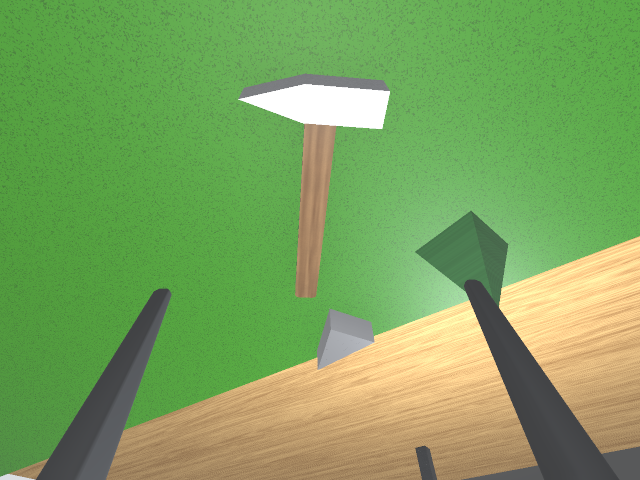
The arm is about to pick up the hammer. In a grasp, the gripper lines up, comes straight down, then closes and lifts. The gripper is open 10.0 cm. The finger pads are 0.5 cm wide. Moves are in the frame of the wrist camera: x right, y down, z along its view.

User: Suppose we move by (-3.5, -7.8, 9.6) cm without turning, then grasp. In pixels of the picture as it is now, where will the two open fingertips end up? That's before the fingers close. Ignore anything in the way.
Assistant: (184, 143) and (342, 139)

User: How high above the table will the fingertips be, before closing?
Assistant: 1.0 cm

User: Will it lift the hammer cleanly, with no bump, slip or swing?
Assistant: No.

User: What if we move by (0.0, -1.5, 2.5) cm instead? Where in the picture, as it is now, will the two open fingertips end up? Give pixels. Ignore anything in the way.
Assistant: (197, 246) and (438, 239)

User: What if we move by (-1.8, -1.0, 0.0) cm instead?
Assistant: (117, 262) and (411, 253)
